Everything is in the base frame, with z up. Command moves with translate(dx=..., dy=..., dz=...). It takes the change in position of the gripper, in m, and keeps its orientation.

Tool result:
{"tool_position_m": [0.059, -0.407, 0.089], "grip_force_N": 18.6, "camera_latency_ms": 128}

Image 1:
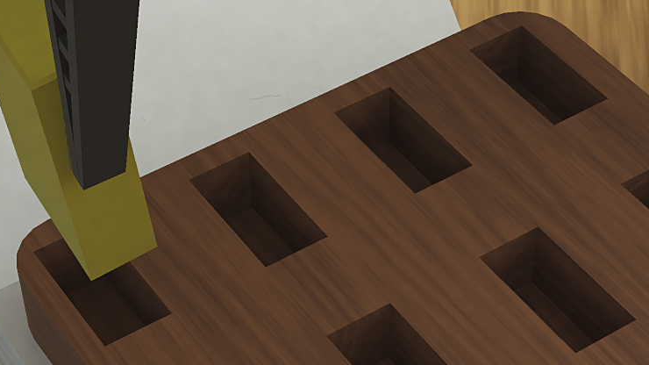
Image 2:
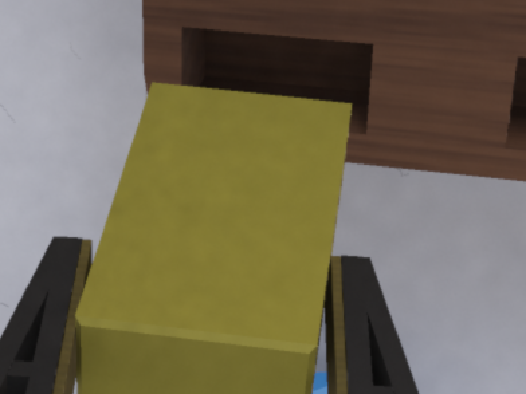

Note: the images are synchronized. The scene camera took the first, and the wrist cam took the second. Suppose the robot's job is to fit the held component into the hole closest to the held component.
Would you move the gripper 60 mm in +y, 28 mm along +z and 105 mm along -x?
translate(dx=-0.105, dy=0.060, dz=0.028)

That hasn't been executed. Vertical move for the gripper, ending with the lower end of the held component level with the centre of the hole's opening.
translate(dx=0.000, dy=0.000, dz=-0.019)
